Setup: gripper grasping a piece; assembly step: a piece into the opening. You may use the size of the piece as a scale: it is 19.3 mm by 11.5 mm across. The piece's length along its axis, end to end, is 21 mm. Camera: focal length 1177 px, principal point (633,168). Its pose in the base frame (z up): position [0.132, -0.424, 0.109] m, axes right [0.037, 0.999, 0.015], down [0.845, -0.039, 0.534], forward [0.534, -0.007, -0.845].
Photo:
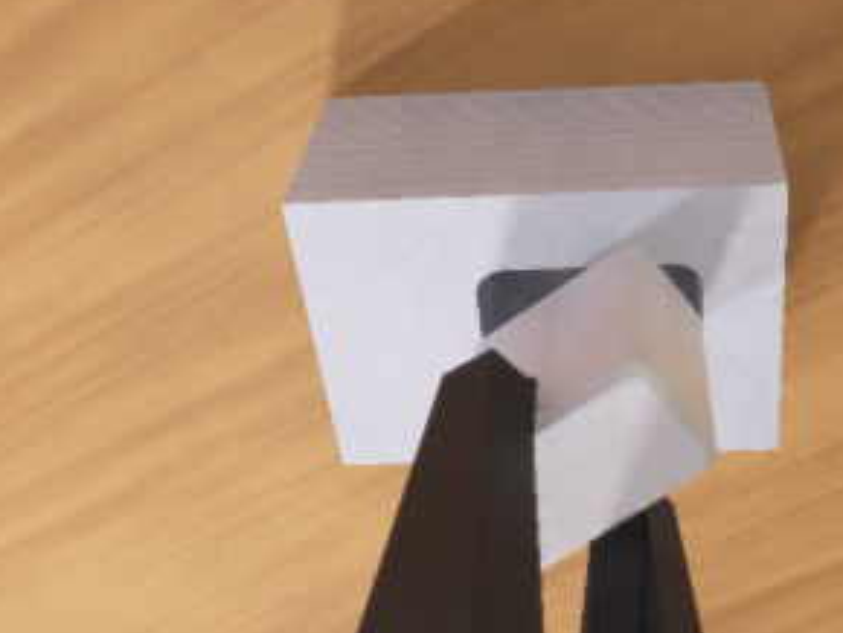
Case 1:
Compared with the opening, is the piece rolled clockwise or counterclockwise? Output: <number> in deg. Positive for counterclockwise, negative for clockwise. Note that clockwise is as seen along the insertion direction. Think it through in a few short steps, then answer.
Across its leading end, its midline runs from (511,384) to (665,284)
Matched to the opening, that would run from (491,339) to (683,331)
So it's rolled about 34° counterclockwise
=> +34
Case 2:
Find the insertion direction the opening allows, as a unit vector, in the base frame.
[0.00, 0.00, -1.00]
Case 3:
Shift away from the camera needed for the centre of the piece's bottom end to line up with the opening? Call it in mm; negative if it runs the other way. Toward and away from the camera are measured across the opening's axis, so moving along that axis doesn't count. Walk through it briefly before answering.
Leading end at (587,335), opening at (591,322)
Gap along the axis ≈ 1.6 mm
Pushed straight in, it lands at (587,324)
Its miss has a component of 1.6 px farther from the camera
Scale that way ≈ 8.4 px/mm
Offset = 1.6 / 8.4 = 0.2 mm
=> -0.2
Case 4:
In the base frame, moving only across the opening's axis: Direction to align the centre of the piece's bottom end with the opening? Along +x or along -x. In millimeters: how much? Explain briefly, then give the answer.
Move right ≈ 0.4 mm, along [0.08, 1.00, 0.00]
Move farther from the camera ≈ -0.2 mm, along [1.00, -0.08, 0.00]
x: 0.4 × 0.08 + -0.2 × 1.0 = -0.2 mm
=> 0.2 mm -x
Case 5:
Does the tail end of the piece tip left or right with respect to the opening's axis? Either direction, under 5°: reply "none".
none
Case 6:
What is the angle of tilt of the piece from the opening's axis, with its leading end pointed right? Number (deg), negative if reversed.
+1
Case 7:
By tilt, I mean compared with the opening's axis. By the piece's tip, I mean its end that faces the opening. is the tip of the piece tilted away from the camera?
yes
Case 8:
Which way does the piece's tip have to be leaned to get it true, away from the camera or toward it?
Toward
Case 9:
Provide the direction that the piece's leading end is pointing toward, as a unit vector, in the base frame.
[0.17, 0.00, -0.99]
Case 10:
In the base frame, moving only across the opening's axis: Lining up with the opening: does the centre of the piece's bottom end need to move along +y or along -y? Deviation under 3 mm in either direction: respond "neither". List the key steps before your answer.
Move right ≈ 0.4 mm, along [0.08, 1.00, 0.00]
Move farther from the camera ≈ -0.2 mm, along [1.00, -0.08, 0.00]
y: 0.4 × 1.0 + -0.2 × -0.08 = 0.4 mm
=> neither
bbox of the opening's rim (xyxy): [472, 262, 704, 379]
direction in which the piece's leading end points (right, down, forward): [-0.01, -0.38, 0.92]
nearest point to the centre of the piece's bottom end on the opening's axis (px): (591,334)
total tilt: 10°
